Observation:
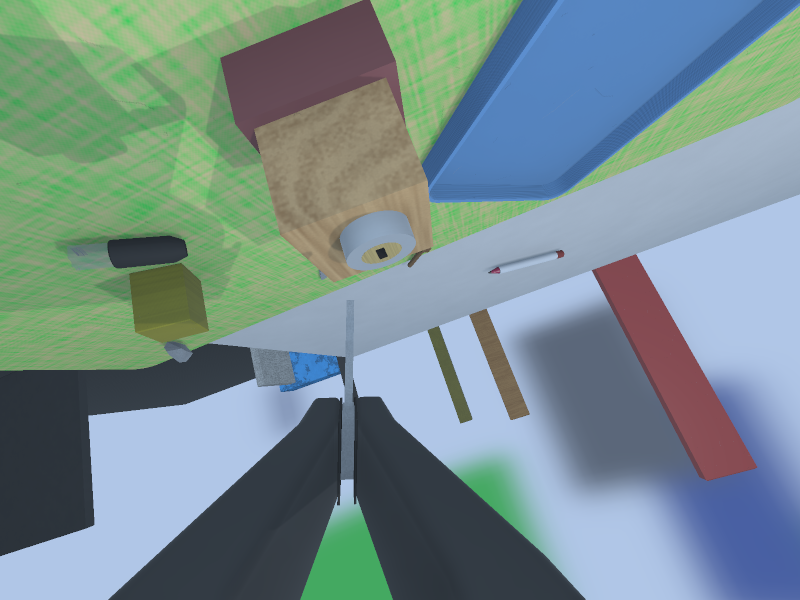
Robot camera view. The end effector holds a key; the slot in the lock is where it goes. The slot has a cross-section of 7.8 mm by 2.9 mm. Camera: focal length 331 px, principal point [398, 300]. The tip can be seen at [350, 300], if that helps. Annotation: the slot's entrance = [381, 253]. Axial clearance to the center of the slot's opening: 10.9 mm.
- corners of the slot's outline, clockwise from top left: [375, 250], [383, 247], [388, 256], [379, 259]
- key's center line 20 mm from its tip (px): [349, 365]
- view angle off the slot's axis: 66 degrees
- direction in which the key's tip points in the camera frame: [-0.01, -0.98, 0.18]
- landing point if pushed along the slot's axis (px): [341, 269]
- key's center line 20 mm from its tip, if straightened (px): [368, 362]
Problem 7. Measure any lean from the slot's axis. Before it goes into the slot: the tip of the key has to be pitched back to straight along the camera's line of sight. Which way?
Away from the lens
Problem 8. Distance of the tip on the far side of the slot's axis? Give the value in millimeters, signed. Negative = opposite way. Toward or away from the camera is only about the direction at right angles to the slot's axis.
3.0
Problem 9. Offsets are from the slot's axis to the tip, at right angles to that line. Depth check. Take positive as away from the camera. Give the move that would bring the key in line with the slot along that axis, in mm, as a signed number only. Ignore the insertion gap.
-3.0
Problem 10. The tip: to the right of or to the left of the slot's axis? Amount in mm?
13.8 mm left
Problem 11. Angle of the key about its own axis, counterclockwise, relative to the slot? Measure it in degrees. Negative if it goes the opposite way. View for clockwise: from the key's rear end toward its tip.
-16
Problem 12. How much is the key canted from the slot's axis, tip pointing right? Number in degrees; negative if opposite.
18
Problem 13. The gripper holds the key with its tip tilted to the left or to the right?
The tip is tilted to the right.
